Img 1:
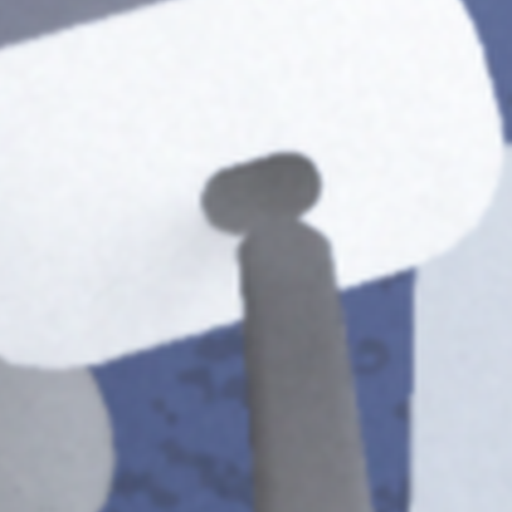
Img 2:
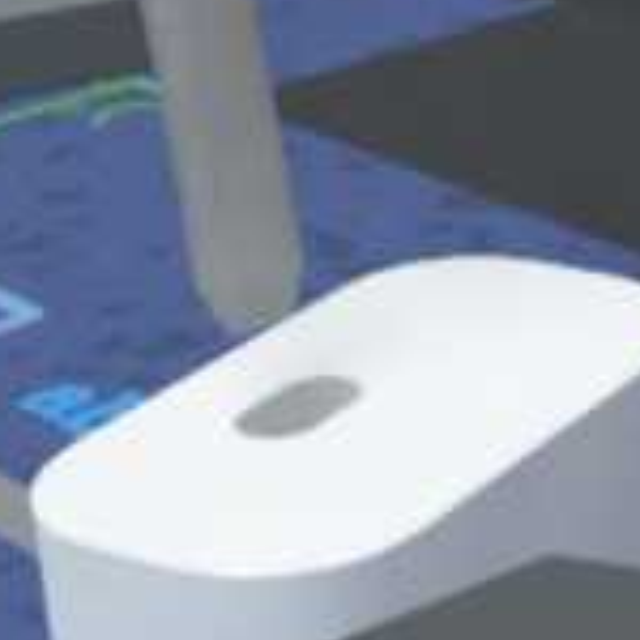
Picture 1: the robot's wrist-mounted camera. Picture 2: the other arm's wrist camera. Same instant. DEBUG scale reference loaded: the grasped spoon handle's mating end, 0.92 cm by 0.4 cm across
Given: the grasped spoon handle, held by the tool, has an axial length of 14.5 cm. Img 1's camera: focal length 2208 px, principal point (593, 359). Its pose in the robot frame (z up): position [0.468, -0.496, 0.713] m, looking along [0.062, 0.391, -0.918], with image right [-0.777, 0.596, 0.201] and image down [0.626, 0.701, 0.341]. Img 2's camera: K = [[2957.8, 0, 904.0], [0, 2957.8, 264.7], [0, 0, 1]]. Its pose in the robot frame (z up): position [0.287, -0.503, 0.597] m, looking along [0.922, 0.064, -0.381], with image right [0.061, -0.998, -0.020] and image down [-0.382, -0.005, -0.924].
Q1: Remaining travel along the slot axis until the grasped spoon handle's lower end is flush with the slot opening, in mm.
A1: 7 mm

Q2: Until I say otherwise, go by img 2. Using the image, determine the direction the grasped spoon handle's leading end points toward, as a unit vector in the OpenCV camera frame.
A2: [0.13, 0.96, 0.25]

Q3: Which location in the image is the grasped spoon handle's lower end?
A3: (260, 324)

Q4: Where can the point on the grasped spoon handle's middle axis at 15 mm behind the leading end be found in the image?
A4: (224, 139)

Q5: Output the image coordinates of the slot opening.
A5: (299, 407)

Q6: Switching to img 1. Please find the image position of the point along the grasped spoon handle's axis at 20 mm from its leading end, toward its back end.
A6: (294, 331)

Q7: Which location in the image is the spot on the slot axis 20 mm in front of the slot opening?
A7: (275, 252)

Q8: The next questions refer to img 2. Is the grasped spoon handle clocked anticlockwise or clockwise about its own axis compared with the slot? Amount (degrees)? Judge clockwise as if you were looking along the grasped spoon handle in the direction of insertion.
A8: 15° clockwise

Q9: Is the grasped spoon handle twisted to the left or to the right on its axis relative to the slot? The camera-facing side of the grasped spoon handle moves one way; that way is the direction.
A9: Left

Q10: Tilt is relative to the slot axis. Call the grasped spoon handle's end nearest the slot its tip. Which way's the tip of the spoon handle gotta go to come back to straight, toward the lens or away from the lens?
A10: Away

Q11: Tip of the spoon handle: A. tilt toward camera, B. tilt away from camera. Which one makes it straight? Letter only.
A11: B

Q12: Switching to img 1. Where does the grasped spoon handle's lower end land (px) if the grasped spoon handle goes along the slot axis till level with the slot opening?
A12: (278, 210)

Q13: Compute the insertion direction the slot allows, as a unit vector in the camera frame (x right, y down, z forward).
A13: [-0.20, -0.34, 0.92]

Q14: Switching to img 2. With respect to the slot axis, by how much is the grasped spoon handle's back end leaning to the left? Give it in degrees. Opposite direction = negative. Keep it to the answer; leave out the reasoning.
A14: 4

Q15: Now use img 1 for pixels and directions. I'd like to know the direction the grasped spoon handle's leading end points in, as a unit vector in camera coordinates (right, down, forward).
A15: [-0.17, -0.50, 0.85]

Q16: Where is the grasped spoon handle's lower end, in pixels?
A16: (283, 230)

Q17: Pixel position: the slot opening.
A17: (261, 192)

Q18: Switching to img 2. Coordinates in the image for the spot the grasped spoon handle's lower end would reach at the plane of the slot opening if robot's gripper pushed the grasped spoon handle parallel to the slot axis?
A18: (269, 407)

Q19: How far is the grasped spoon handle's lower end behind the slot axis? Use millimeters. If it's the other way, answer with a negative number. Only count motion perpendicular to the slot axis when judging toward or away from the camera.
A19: 1

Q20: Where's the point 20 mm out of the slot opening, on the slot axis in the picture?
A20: (274, 171)

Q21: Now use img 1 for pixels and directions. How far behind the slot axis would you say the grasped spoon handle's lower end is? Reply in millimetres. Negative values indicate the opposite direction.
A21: 2
